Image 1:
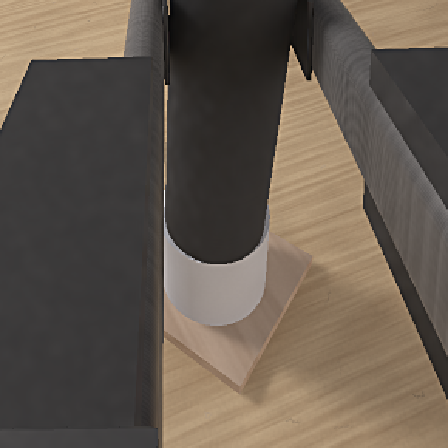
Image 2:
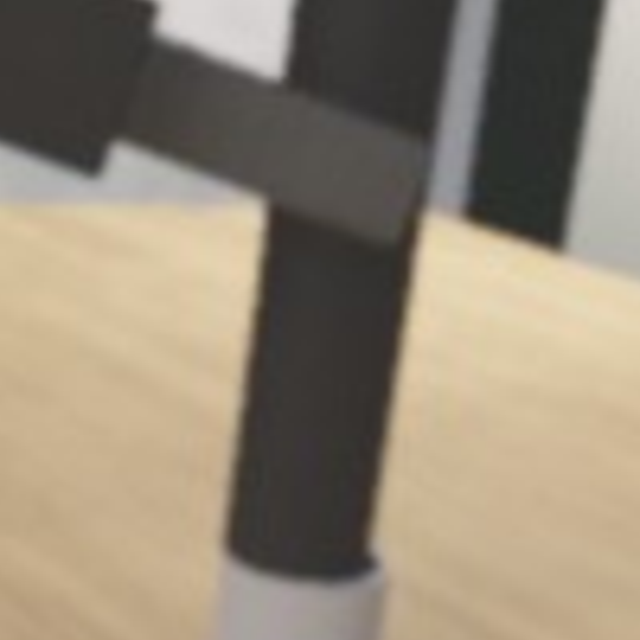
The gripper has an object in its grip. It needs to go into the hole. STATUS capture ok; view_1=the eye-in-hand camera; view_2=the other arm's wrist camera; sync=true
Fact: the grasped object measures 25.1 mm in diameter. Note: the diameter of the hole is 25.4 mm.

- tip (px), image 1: (214, 217)
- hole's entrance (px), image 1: (213, 211)
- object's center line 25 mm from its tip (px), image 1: (219, 149)
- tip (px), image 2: (295, 551)
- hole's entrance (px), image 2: (307, 555)
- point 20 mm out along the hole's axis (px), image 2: (322, 442)
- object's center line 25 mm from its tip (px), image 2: (316, 410)
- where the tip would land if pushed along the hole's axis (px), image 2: (295, 555)
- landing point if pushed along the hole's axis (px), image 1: (214, 219)
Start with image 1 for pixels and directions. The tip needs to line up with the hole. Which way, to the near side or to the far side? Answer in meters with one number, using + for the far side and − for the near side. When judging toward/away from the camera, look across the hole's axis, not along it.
0.002
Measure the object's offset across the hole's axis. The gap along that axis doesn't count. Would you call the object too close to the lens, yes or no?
Yes
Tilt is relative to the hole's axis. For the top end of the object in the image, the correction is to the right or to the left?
left
